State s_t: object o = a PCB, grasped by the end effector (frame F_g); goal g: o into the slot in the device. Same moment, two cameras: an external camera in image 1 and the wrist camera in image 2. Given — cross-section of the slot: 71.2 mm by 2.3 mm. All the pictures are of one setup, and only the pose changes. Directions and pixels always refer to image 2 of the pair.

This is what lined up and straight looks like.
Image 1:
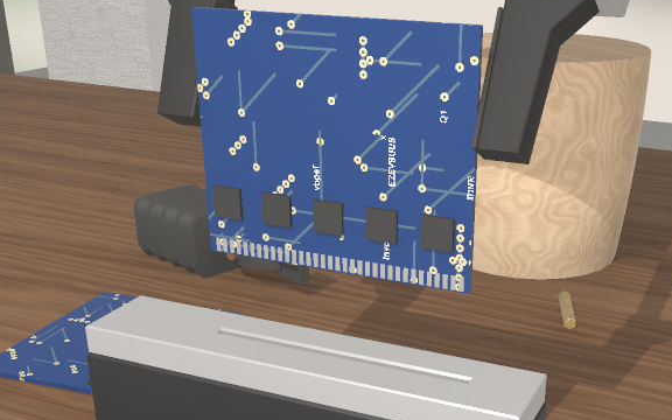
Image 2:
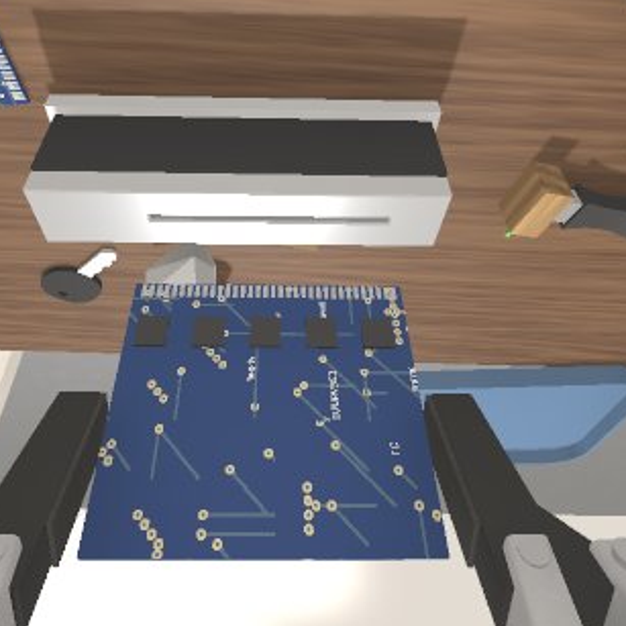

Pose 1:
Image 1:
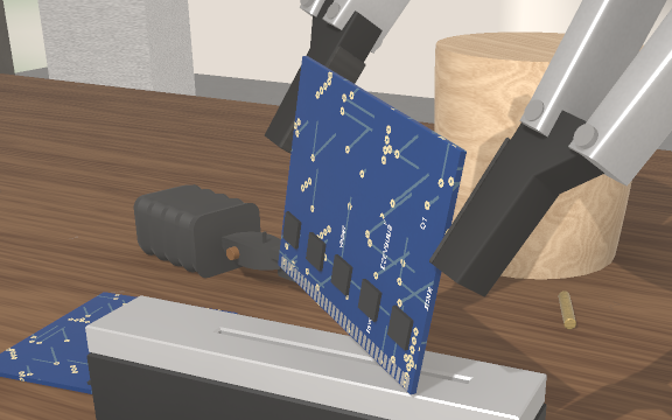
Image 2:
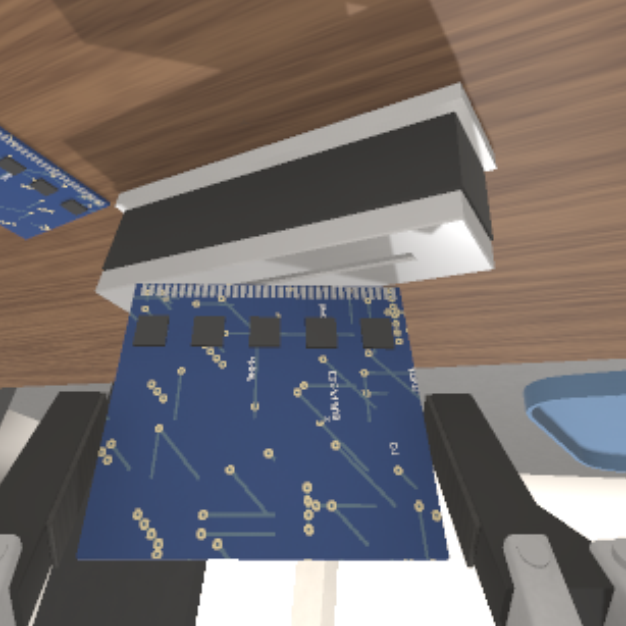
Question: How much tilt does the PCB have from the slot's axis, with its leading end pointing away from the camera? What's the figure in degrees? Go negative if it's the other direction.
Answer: 6
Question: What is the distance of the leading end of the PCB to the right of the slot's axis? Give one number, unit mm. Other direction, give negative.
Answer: -5.5
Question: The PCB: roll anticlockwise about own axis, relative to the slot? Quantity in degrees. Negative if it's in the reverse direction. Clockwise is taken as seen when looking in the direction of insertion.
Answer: -34
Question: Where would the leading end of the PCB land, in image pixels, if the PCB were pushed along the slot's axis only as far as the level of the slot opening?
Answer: [271, 268]
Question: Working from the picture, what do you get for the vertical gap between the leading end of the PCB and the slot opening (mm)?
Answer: 5.5 mm
